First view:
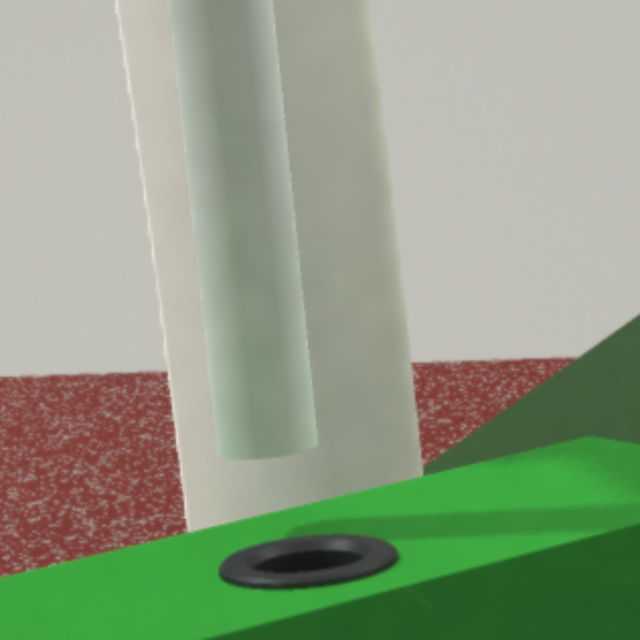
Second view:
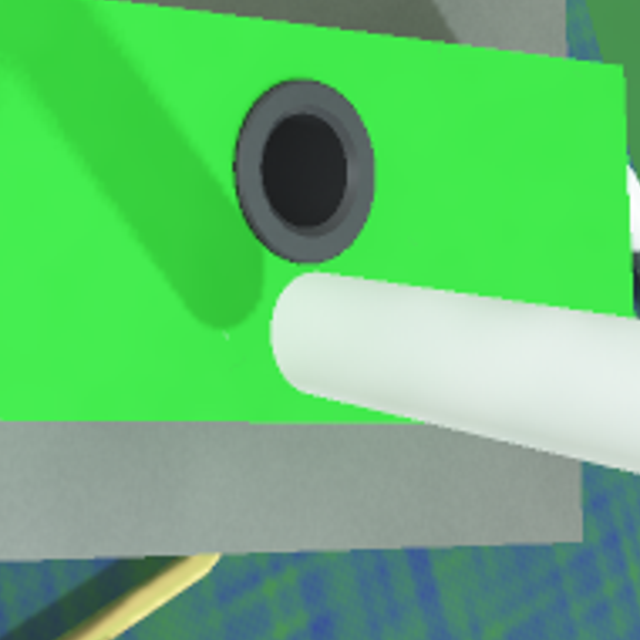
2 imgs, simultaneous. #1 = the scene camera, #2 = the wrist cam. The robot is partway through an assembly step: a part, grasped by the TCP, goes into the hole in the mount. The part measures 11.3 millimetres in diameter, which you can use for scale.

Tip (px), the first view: (267, 448)
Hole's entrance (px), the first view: (307, 555)
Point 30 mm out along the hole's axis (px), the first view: (278, 278)
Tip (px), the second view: (316, 332)
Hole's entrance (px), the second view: (310, 170)
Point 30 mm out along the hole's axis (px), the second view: (502, 183)
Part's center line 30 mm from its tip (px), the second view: (528, 373)
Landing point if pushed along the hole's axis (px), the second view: (264, 322)
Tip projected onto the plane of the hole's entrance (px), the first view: (275, 524)

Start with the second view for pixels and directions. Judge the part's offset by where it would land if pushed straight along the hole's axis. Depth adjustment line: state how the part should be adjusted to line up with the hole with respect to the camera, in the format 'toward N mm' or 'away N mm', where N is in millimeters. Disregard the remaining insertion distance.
away 4.9 mm

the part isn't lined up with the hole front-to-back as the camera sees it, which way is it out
forward, toward the camera

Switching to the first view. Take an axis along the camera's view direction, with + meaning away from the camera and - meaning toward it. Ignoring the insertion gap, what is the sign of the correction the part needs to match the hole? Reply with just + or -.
-

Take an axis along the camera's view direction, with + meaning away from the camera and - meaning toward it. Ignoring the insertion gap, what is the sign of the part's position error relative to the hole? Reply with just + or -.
+

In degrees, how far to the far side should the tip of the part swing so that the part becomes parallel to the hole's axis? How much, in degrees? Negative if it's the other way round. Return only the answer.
0
